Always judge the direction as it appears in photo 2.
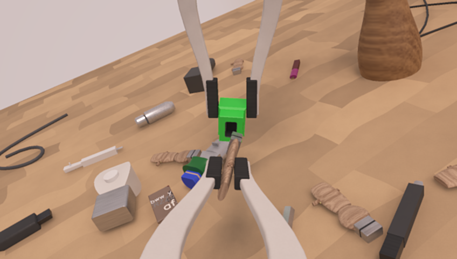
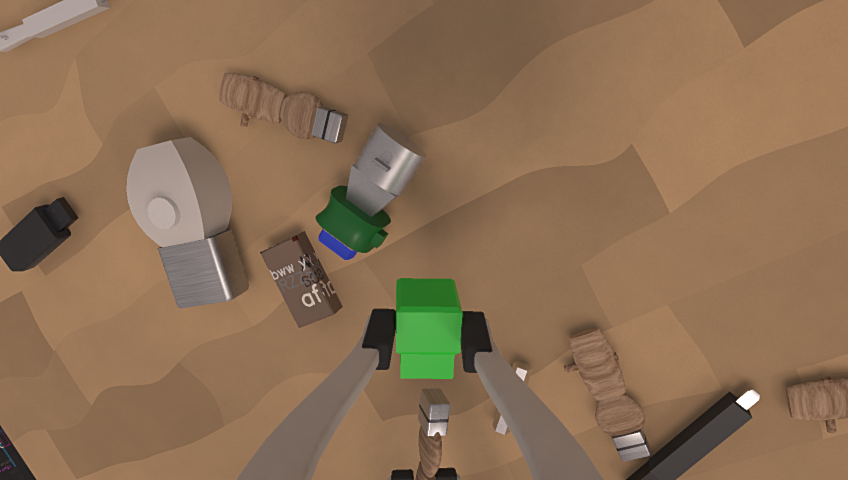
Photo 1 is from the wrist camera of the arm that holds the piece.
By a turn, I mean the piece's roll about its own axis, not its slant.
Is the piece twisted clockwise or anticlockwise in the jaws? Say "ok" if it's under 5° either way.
Anticlockwise
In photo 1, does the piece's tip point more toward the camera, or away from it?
Away
